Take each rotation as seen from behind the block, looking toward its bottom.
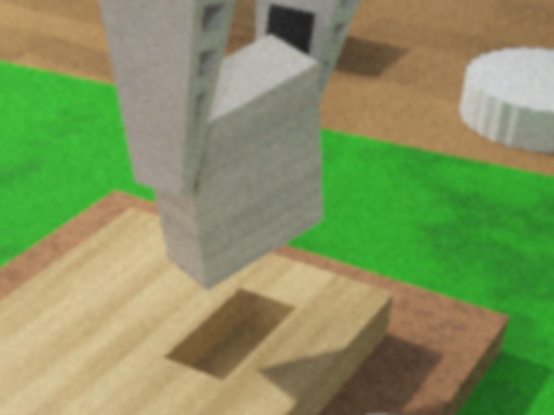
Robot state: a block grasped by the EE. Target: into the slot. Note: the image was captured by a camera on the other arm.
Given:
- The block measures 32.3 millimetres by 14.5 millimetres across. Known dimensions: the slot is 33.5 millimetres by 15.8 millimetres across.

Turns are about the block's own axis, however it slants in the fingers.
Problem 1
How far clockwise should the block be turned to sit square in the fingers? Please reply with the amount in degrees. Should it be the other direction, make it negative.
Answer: -21
